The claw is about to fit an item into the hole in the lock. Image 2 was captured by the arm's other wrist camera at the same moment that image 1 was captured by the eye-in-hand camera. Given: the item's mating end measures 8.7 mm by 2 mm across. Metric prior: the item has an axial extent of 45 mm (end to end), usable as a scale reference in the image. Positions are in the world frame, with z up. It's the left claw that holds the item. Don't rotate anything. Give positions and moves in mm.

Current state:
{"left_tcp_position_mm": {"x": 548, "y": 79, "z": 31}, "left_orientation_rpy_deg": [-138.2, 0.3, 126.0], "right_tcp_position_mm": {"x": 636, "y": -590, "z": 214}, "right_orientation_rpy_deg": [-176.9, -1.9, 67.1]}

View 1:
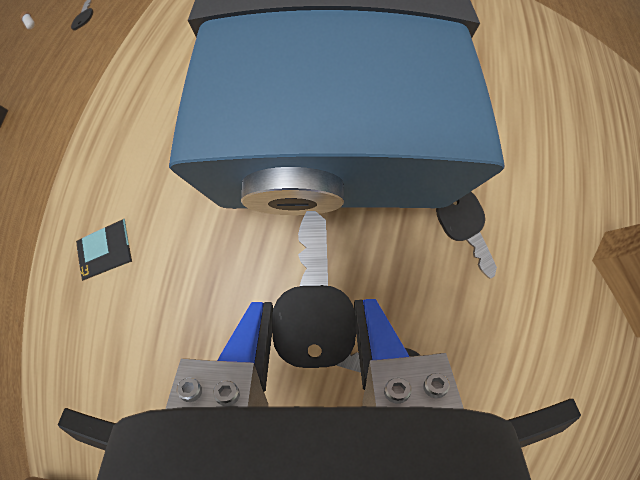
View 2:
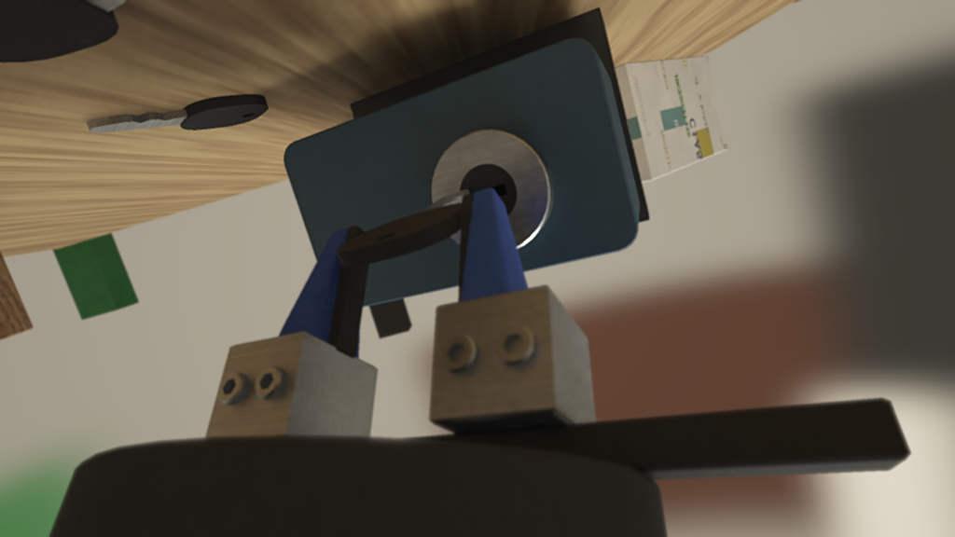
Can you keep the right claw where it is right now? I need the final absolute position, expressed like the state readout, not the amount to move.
{"x": 636, "y": -590, "z": 214}
